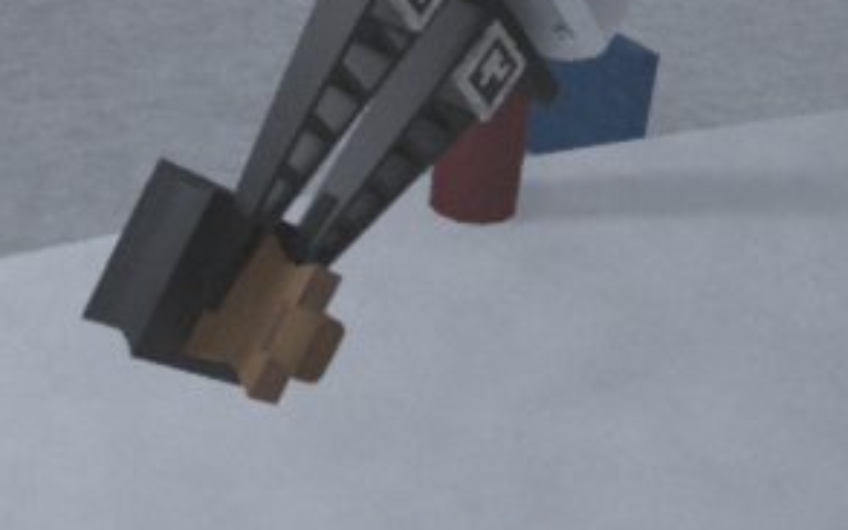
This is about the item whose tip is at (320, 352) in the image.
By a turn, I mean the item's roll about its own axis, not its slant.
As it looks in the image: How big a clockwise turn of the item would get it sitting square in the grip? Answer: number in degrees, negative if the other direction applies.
10

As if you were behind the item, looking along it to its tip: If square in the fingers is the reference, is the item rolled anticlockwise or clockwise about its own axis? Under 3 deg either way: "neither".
Clockwise

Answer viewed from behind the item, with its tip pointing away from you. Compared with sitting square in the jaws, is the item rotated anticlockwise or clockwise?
Clockwise
